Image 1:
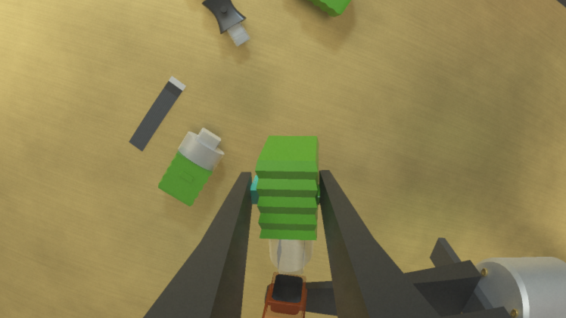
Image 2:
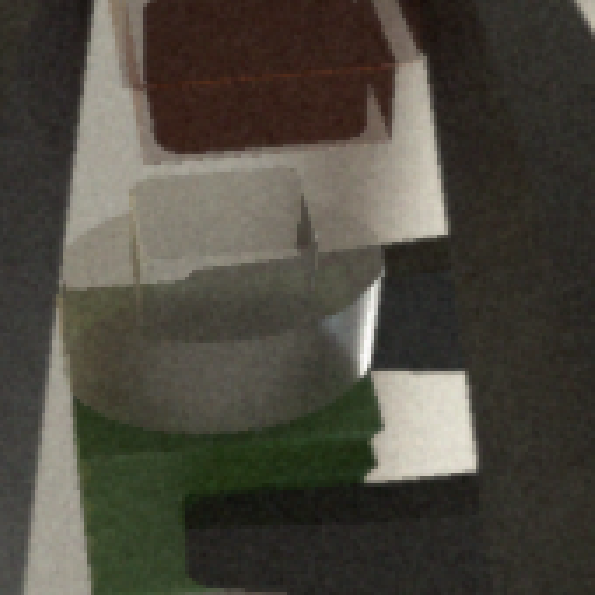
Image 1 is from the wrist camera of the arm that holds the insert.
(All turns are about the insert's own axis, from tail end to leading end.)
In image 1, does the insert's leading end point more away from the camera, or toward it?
Away
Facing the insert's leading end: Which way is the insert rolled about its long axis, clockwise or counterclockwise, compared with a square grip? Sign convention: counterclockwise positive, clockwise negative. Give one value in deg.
+6
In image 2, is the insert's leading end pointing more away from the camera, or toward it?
Toward
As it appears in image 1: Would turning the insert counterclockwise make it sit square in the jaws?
Yes
